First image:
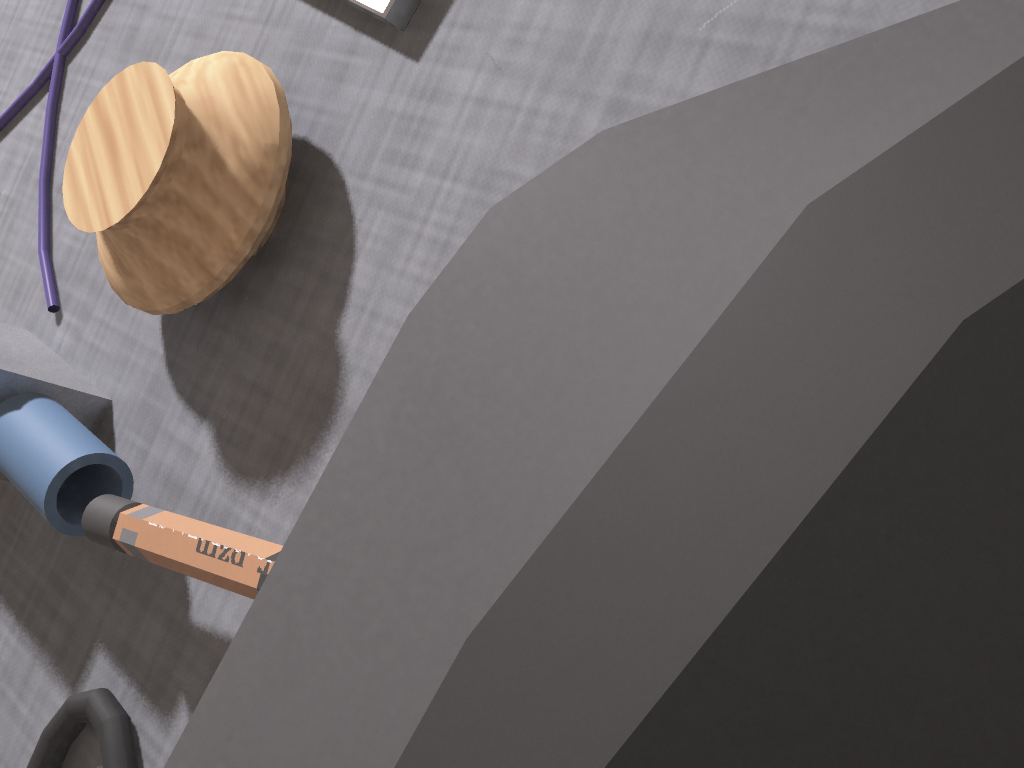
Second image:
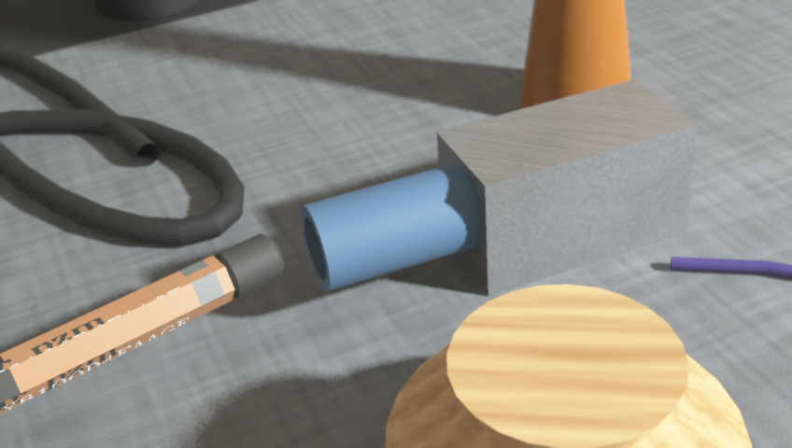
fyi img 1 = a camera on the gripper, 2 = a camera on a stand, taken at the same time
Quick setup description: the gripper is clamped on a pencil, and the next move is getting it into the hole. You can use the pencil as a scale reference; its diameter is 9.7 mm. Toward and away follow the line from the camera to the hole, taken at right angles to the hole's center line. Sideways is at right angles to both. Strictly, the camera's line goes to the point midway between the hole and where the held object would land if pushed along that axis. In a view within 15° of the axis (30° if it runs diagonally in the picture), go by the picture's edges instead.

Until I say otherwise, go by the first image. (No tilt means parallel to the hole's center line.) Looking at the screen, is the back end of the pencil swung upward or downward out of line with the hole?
upward

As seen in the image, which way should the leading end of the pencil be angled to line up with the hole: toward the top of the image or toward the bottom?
top

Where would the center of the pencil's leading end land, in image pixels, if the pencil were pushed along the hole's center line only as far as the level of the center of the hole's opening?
x=84, y=499

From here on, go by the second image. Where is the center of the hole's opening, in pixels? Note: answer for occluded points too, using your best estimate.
x=314, y=248

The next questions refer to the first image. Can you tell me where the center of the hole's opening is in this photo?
x=90, y=494

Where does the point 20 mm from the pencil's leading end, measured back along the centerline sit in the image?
x=159, y=537

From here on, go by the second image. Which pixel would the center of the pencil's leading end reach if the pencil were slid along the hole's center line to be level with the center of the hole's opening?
x=312, y=242

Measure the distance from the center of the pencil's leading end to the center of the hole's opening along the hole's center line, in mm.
8.3

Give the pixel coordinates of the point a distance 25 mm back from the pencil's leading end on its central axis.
x=162, y=306

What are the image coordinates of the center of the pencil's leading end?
x=273, y=253

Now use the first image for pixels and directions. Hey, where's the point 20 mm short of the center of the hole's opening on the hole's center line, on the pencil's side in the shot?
x=135, y=539

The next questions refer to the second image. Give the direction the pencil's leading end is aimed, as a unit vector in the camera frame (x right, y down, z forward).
[0.79, -0.39, 0.47]

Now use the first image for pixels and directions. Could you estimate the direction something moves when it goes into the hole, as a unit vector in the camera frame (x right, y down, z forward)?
[-0.67, -0.36, 0.65]

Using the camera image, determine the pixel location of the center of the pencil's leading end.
x=102, y=518

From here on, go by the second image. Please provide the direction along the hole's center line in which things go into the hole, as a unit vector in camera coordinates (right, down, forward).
[0.93, -0.27, 0.26]

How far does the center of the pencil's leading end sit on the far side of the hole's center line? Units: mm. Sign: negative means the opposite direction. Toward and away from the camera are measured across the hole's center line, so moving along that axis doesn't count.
0.6
